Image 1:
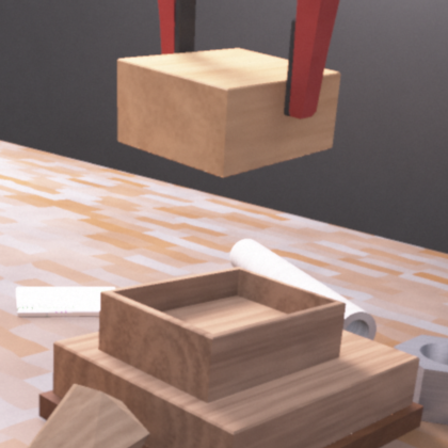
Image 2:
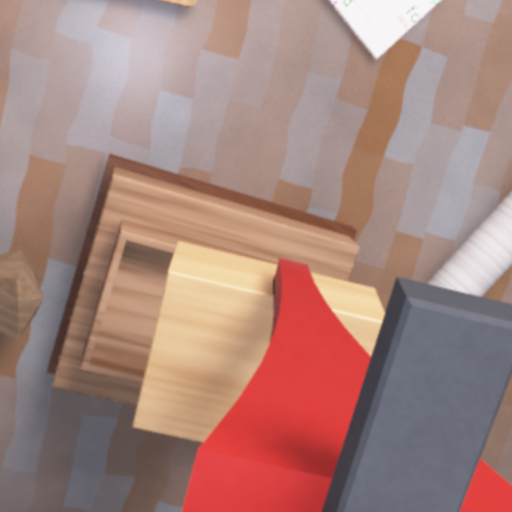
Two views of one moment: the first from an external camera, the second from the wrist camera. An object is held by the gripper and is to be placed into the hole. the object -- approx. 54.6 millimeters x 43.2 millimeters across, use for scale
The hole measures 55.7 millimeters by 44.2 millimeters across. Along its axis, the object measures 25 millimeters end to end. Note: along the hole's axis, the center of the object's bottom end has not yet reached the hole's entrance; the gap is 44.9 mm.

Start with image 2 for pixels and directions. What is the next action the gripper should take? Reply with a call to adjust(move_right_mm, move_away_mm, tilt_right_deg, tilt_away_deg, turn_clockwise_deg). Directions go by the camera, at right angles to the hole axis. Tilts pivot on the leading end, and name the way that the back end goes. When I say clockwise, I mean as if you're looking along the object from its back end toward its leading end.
adjust(-18.9, 7.1, 9, -1, 4)
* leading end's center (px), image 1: [229, 145]
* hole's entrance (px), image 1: [227, 296]
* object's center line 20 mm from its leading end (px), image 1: [232, 81]
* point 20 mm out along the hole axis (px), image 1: [233, 235]
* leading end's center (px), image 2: [258, 335]
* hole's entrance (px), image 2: [189, 324]
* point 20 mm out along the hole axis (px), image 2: [193, 346]
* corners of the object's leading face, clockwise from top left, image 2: [178, 240], [374, 287], [331, 424], [145, 382]
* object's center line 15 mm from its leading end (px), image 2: [257, 359]
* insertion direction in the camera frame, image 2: [-0.16, -0.24, 0.96]
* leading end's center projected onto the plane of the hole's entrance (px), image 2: [237, 288]
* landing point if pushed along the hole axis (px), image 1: [218, 278]

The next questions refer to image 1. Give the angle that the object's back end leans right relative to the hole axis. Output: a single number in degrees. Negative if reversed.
-1
